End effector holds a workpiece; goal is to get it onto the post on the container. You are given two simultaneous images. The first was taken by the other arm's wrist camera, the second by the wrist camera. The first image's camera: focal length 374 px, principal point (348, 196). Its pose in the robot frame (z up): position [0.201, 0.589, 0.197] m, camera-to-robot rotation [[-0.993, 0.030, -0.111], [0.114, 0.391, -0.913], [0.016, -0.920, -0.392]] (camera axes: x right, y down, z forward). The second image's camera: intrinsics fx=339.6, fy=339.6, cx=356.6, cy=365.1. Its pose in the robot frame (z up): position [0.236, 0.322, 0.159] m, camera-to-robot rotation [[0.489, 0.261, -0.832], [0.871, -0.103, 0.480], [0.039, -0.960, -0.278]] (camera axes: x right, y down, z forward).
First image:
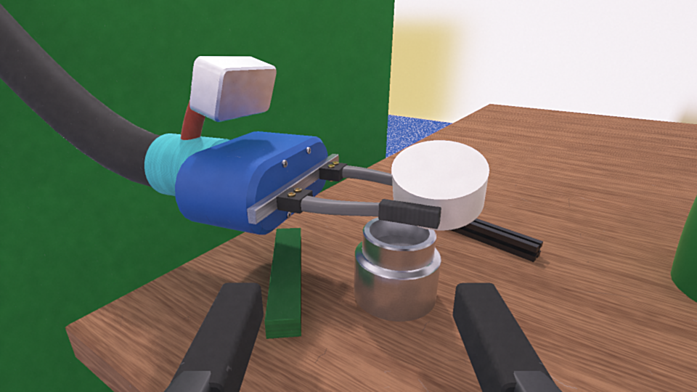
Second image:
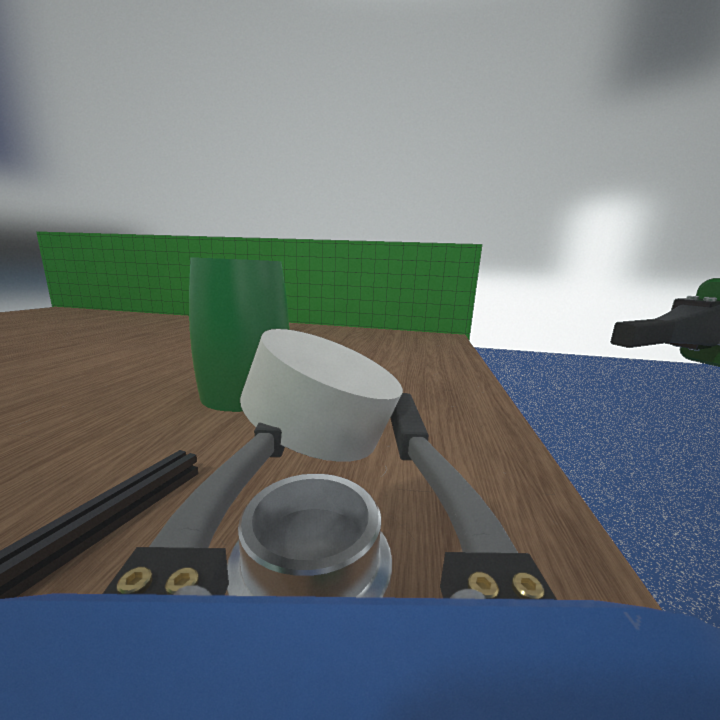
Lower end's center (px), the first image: (437, 198)
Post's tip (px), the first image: (399, 230)
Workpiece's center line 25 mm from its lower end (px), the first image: (439, 168)
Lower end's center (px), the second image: (311, 416)
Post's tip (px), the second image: (311, 512)
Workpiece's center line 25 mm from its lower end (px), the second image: (333, 362)
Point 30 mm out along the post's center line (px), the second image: (311, 439)
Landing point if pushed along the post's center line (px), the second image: (311, 475)
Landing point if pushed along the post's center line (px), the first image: (433, 235)
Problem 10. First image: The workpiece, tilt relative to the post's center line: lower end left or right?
Right
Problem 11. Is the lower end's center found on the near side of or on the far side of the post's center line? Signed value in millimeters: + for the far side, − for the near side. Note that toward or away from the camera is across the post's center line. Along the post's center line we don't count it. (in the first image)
-1.3
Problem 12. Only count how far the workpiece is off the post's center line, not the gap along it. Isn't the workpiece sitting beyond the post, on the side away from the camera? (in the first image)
No
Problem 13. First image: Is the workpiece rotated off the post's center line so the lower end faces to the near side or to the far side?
Far side
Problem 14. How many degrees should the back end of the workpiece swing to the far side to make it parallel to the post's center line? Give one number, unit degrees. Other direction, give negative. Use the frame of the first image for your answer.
20
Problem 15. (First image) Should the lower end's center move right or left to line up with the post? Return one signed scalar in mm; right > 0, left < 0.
-23.5
